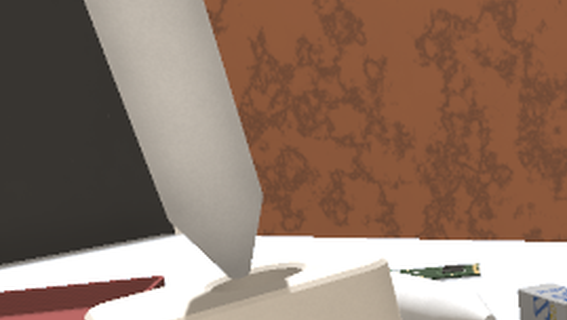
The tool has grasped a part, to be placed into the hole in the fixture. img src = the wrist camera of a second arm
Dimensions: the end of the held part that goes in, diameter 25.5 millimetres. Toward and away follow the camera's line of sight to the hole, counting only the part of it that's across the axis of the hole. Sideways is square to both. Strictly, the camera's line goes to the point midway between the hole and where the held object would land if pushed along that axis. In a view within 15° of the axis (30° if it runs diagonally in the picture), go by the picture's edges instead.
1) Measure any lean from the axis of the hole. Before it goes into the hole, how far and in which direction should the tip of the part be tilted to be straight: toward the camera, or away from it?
21° toward the camera
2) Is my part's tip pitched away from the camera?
Yes.
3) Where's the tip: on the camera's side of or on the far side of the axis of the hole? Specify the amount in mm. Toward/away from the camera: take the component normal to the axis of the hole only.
Can't tell exactly from this view: probably between 4.0 mm to the camera's side and 10.0 mm to the far side. I'd look again from closer, or from another side.
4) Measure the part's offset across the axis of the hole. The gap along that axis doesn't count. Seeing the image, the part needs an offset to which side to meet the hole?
The right
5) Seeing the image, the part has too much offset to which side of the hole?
The left
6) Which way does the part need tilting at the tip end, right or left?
Left
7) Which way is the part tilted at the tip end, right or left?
Right
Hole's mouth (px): (255, 276)
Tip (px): (239, 272)
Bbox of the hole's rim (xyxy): [208, 263, 302, 290]
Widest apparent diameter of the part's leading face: 23 px
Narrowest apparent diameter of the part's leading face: 11 px
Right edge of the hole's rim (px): (301, 265)
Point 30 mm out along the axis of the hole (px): (228, 174)
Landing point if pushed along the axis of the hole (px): (240, 277)
